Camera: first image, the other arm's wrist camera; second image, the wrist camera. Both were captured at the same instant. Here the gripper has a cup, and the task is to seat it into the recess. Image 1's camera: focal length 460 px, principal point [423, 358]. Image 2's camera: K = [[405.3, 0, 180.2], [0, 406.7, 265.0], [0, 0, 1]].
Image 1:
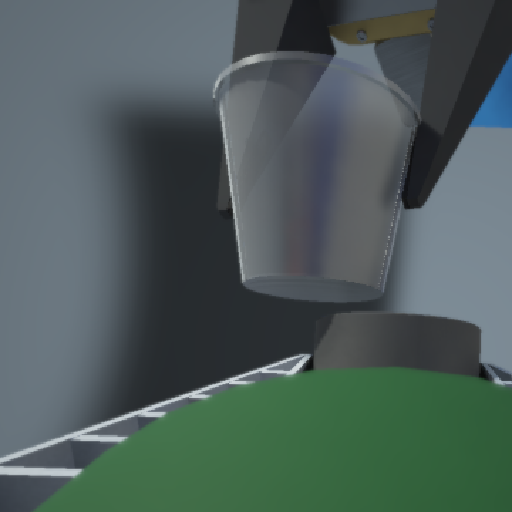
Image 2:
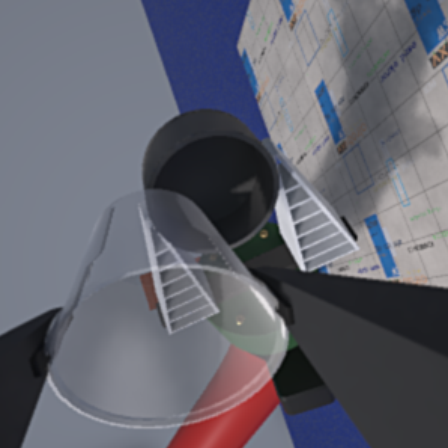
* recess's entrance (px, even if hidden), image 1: [399, 326]
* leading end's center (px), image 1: [315, 290]
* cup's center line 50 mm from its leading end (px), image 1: [322, 131]
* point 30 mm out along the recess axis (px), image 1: [404, 231]
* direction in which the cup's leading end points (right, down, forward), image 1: [-0.03, 1.00, -0.04]
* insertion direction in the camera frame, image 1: [-0.04, 1.00, -0.08]
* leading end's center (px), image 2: [152, 242]
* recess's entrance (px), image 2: [213, 197]
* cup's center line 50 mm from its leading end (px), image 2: [168, 351]
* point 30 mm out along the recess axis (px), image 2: [233, 241]
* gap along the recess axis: 9.9 mm
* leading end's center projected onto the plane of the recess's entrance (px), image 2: [149, 227]
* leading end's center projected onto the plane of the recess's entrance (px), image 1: [313, 322]
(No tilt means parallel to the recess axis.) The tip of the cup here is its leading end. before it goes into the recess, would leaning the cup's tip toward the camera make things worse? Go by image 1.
no
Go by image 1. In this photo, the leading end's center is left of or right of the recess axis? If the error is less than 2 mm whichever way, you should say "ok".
left
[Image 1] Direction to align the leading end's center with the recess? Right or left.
right
